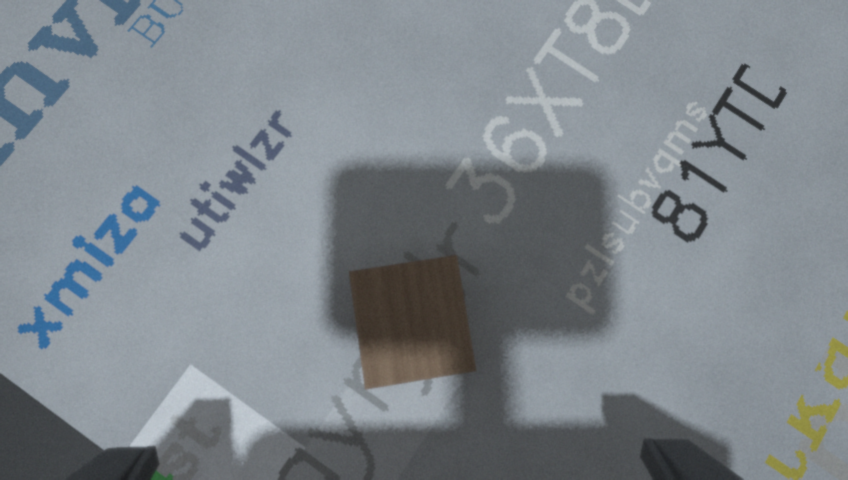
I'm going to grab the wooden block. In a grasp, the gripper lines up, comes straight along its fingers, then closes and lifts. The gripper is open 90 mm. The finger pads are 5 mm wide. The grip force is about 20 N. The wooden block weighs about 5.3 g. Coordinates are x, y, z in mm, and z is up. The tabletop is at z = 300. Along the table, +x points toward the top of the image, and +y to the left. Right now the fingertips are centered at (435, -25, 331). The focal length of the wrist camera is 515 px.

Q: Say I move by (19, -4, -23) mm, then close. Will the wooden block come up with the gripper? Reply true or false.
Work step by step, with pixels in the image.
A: Open fingertips: (228, 341) and (608, 339)
Their height above the table: 8 mm
Way in: clear.
The fingers overlap it by 7 mm from their tips.
Width at the pads: 26 mm
Once gripped, the pads press on it about 10° from head-on.
Weight: about 5.3 g
Center of mass: (411, 320)
The pads can hold that.
Answer: true

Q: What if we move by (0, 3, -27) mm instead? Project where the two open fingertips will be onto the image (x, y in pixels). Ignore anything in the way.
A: (197, 424) and (576, 419)
